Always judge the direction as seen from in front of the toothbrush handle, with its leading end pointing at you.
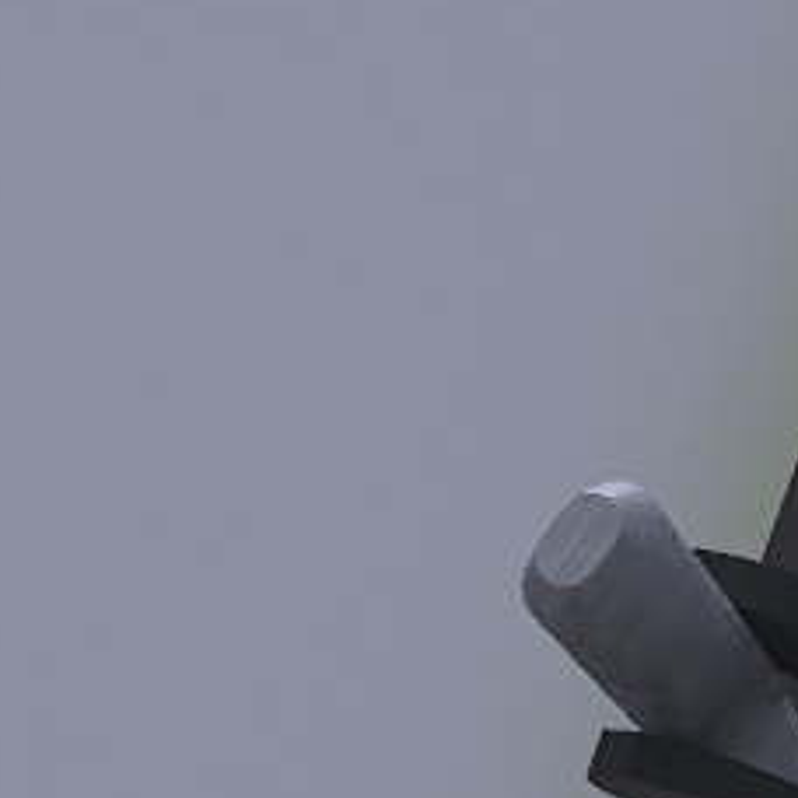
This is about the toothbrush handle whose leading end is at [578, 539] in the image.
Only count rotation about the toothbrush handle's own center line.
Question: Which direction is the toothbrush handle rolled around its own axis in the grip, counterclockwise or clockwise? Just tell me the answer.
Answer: clockwise
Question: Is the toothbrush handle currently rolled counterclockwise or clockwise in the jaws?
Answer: clockwise
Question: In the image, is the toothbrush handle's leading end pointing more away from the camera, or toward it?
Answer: toward
